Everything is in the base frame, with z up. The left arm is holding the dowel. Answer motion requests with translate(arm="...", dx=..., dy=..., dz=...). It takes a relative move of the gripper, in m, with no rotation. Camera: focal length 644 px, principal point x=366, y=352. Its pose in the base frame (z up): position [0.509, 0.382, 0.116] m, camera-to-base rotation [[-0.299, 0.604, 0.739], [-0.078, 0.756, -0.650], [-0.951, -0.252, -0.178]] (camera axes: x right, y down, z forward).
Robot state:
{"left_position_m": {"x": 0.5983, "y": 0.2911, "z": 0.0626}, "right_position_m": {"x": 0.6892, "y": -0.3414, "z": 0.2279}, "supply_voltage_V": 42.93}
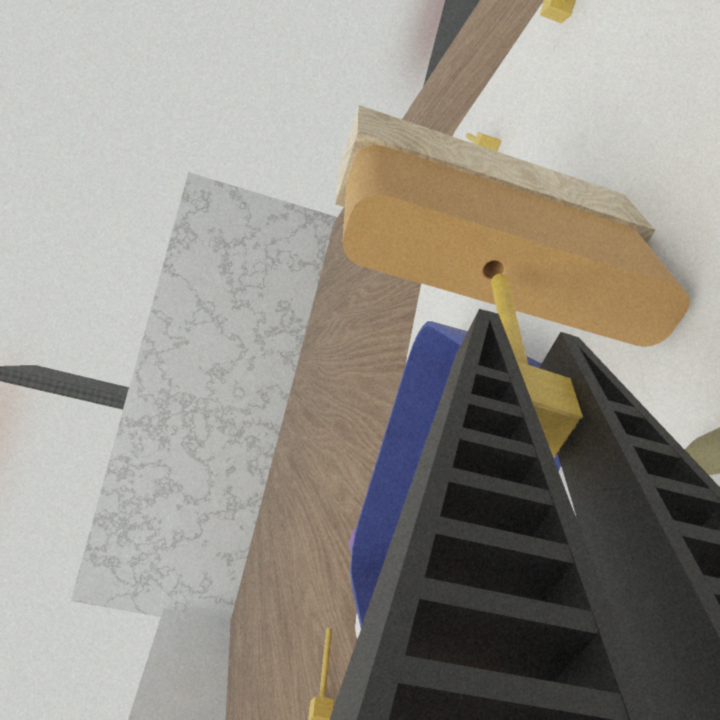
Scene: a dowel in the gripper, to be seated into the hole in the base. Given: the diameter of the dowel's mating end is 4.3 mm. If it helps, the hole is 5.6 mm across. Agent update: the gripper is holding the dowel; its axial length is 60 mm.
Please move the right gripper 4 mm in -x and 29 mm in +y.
translate(arm="right", dx=-0.0040, dy=0.0290, dz=0.0000)
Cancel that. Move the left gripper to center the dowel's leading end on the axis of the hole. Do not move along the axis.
translate(arm="left", dx=0.0008, dy=0.0002, dz=0.0000)
